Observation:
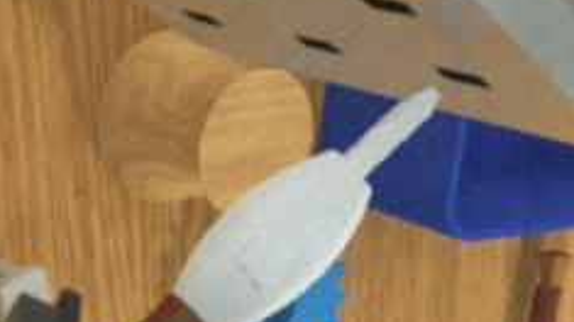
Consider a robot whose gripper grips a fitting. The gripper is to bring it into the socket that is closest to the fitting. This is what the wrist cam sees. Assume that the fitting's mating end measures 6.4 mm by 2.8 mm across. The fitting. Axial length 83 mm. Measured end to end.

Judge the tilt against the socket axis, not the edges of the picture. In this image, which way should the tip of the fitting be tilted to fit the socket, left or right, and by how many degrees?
Left, 18.0 degrees
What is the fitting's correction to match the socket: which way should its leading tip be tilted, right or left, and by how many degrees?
Left, 18.0 degrees
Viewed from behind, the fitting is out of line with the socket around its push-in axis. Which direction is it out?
Counterclockwise
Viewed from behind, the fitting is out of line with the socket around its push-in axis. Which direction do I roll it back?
Clockwise
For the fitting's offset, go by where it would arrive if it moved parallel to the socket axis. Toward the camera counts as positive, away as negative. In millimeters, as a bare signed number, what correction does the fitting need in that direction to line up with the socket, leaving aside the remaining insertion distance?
-3.4
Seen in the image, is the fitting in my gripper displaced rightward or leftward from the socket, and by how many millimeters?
Leftward, 2.5 mm
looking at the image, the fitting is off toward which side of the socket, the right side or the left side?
the left side
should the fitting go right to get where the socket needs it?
yes
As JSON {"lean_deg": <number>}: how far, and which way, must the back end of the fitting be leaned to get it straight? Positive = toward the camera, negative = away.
{"lean_deg": -8.9}
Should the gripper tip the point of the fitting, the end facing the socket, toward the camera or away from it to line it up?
Toward the camera
